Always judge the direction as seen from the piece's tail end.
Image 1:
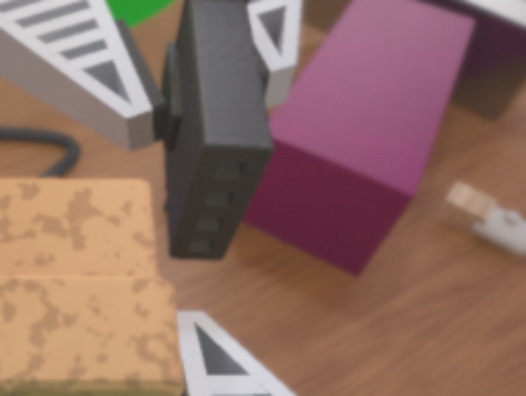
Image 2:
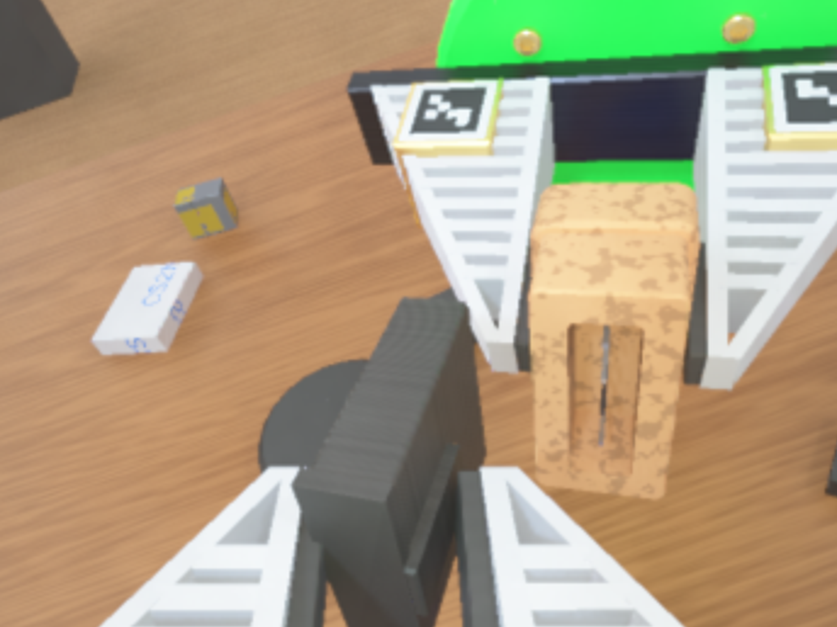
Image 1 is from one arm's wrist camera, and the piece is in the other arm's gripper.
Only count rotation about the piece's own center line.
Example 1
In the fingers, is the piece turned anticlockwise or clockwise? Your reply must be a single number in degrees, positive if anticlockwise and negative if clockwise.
10
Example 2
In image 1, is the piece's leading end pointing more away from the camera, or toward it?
toward
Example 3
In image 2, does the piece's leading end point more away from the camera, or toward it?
away
